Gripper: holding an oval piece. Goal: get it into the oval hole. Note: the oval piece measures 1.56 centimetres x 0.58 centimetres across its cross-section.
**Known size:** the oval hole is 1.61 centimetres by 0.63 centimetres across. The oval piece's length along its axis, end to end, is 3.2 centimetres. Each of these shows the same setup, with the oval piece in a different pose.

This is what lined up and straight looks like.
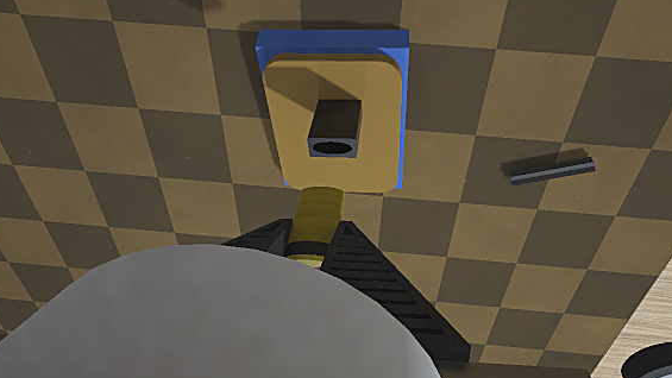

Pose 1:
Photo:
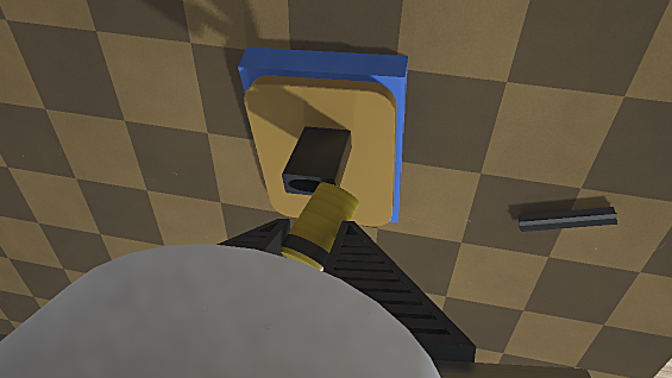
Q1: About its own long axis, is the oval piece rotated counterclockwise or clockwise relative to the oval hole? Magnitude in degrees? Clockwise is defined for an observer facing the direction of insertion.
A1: clockwise, 20 deg

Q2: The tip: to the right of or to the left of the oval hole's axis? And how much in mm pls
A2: right, 11.1 mm

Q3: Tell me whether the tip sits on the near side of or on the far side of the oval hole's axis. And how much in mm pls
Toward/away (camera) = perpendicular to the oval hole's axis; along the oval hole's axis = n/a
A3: near side, 3.9 mm

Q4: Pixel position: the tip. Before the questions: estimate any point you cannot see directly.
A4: (340, 191)

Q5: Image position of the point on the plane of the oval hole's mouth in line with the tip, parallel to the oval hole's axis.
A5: (341, 189)
